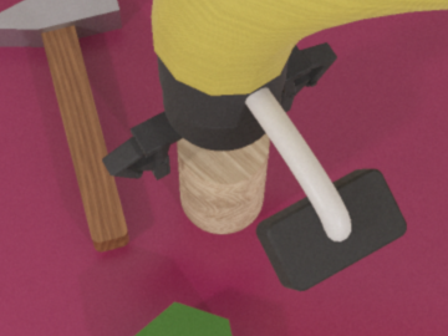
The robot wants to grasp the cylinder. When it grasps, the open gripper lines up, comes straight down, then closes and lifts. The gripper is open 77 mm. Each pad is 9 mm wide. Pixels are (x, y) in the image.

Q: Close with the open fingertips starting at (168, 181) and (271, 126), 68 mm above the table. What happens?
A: It's held firmly, and lifts cleanly.
